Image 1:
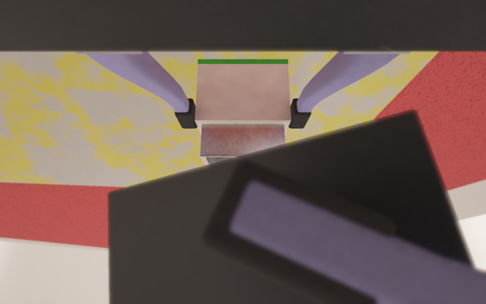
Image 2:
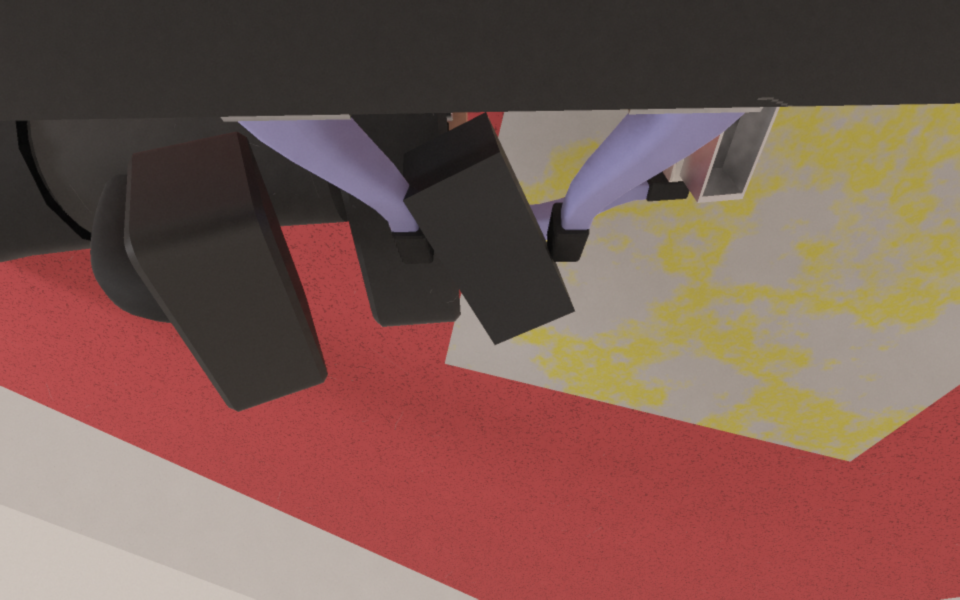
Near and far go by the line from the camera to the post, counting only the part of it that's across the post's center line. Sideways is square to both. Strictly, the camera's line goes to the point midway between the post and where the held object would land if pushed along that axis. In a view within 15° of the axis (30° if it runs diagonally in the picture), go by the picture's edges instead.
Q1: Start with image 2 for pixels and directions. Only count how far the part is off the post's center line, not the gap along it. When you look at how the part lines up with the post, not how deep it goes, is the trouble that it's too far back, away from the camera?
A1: No
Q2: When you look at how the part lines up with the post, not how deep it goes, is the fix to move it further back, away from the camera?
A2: Yes
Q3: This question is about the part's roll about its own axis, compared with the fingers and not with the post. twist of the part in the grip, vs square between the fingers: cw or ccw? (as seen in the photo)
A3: ccw
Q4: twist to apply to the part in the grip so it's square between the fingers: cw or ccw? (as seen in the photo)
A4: cw
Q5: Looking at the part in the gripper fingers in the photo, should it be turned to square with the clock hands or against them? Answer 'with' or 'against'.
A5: with
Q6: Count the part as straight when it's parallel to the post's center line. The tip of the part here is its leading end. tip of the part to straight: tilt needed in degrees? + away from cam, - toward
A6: -8°
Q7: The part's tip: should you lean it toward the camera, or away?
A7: toward
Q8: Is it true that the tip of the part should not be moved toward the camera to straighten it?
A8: No
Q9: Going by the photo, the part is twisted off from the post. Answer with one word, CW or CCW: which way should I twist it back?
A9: CW
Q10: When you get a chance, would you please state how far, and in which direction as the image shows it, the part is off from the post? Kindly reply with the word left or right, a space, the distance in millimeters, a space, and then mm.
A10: left 64 mm
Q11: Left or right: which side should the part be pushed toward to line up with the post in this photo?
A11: right
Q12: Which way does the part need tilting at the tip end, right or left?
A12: Right
